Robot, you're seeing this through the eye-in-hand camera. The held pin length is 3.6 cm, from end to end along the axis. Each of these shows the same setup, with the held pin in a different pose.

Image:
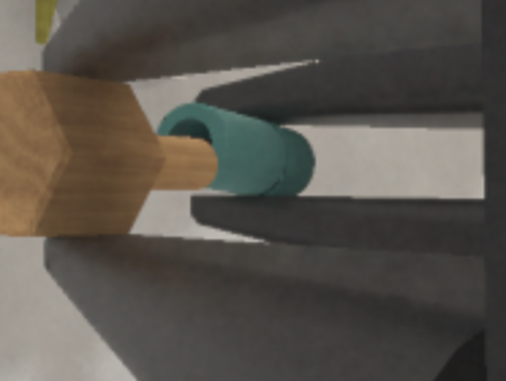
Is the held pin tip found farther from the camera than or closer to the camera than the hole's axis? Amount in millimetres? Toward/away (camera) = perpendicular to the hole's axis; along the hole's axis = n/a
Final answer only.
Closer, 8 mm

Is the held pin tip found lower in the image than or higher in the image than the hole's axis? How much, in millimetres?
Lower, 2 mm

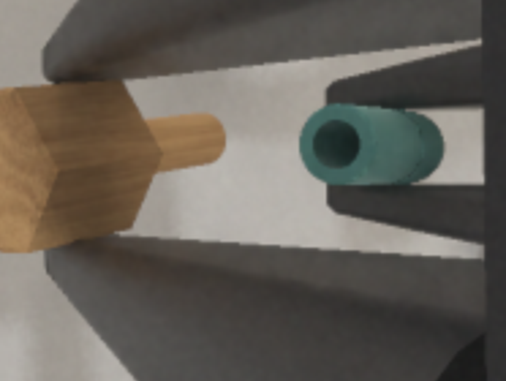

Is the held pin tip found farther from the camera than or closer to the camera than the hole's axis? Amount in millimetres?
Farther, 4 mm

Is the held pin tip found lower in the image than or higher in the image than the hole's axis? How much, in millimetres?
0 mm

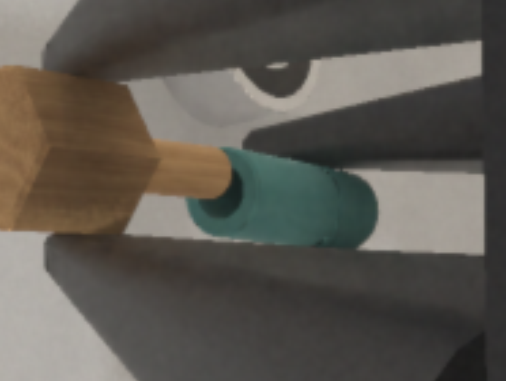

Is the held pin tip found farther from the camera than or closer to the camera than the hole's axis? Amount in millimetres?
Closer, 1 mm

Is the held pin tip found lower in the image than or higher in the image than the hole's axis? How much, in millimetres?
Higher, 2 mm

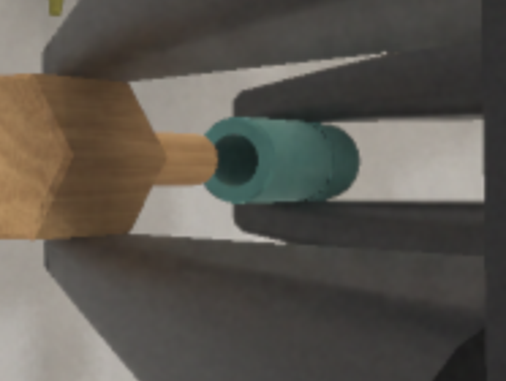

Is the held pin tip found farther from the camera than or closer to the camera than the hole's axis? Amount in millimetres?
0 mm

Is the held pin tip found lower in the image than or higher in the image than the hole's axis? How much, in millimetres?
0 mm

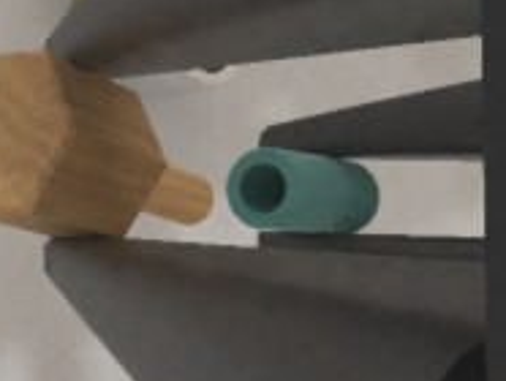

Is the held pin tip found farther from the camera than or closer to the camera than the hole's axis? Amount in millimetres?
0 mm

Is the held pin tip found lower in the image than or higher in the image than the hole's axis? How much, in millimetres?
Lower, 2 mm

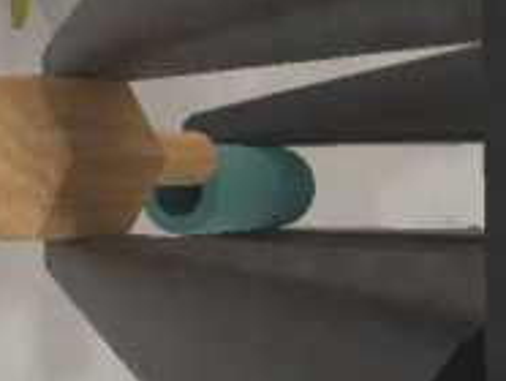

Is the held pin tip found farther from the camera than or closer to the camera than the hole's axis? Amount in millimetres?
Closer, 2 mm

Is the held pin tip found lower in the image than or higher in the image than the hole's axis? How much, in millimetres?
Higher, 3 mm
